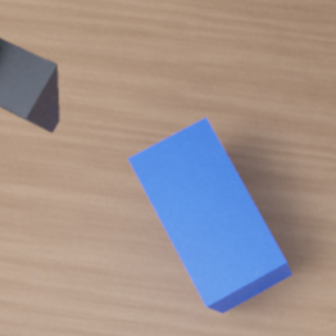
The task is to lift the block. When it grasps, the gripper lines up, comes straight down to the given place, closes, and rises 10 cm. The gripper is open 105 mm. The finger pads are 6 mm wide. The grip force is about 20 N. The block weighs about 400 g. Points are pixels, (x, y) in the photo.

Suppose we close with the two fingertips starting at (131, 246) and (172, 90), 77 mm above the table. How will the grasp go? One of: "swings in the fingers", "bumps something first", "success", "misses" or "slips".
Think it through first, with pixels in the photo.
Way in: clear.
Between the pads: nothing. They close 8 mm short of it.
Answer: misses
